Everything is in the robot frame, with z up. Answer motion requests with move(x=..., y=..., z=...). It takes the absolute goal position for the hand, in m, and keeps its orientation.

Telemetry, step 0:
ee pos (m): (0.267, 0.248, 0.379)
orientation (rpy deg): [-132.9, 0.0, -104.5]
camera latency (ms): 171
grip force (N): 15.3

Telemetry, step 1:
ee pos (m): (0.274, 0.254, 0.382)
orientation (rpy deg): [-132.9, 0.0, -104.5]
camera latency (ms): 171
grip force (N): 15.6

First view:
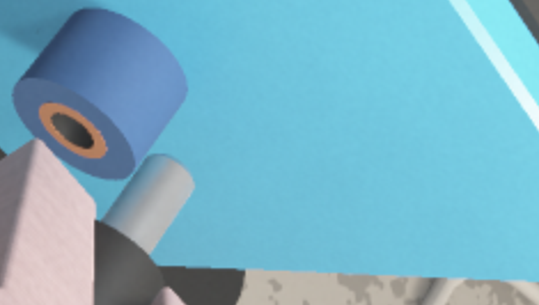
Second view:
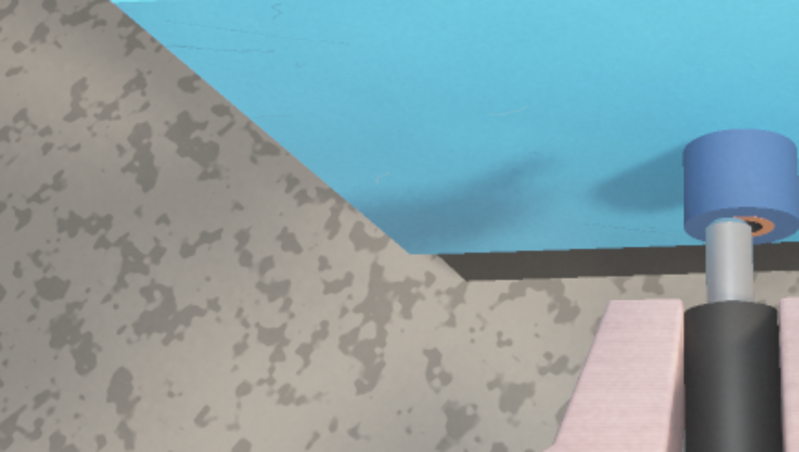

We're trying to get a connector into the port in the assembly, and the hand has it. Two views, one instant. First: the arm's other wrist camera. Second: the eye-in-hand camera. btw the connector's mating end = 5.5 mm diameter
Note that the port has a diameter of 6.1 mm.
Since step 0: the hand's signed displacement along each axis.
(0.007, 0.006, 0.003)

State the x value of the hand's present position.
0.274 m
